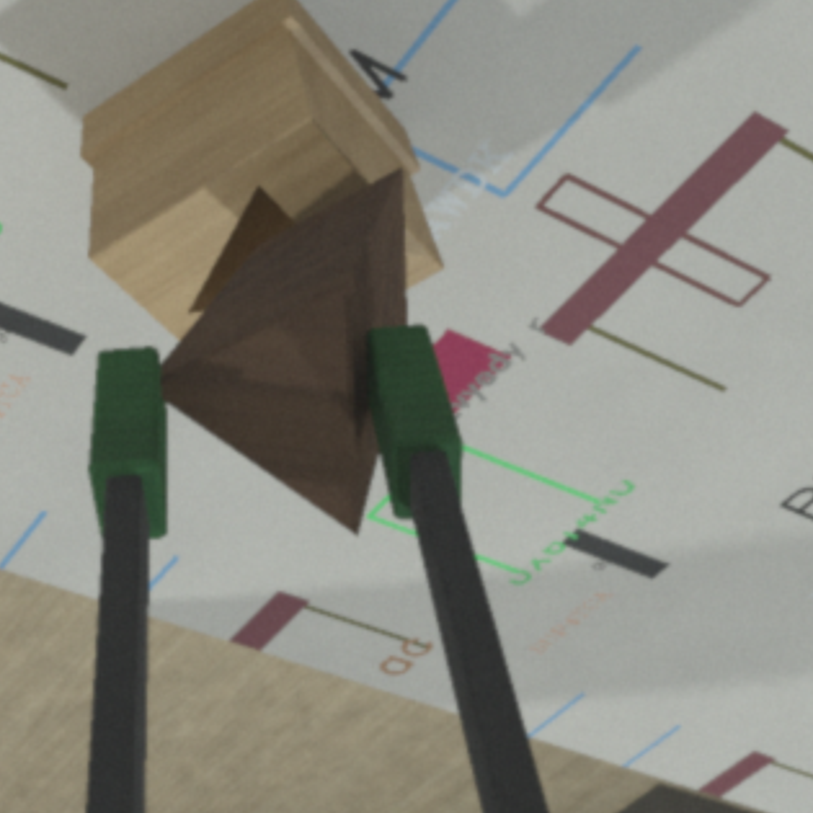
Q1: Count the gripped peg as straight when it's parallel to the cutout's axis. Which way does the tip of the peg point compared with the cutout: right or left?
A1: Right

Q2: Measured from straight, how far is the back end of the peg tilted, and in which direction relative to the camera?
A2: 29°, toward the camera

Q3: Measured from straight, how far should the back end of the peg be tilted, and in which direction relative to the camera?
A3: 29°, away from the camera

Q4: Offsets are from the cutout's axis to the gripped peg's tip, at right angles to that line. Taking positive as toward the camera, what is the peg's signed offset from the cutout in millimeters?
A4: +6.0 mm

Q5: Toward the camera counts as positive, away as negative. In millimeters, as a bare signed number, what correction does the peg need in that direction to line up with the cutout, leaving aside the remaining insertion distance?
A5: -6.0

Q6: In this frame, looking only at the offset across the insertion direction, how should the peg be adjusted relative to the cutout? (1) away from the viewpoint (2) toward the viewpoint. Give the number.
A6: 1

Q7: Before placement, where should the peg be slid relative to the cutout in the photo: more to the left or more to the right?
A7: It should be slid more to the left.

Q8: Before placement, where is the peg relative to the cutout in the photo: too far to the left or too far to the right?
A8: It's too far to the right.

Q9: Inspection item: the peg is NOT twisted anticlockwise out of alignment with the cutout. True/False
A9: True

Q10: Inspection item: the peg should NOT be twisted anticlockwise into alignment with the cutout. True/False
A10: False

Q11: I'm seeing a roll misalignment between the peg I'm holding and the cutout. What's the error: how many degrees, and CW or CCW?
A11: 32° CW
